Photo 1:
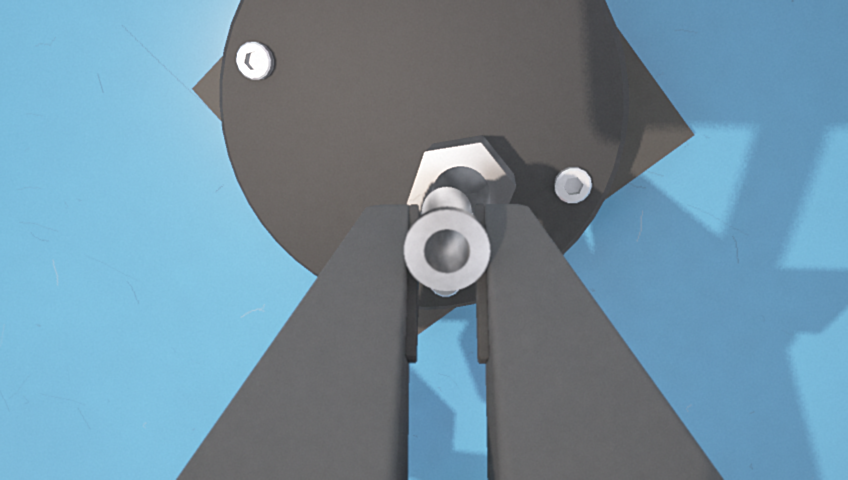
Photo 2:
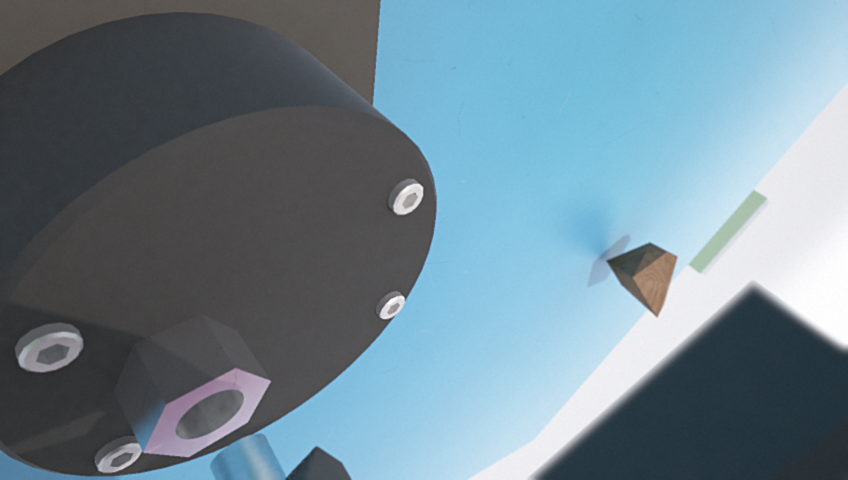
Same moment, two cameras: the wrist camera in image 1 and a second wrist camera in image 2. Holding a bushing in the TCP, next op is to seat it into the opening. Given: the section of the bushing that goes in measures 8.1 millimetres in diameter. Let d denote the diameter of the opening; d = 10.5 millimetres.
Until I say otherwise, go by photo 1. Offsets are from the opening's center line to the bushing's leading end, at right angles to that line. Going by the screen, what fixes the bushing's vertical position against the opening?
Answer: Bring it higher
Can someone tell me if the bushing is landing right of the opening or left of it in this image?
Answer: It's landing left of it.
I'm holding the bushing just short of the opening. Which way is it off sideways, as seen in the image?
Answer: Left.
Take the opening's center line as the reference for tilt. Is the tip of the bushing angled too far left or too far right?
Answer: Too far left
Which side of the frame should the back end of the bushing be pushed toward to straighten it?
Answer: Left
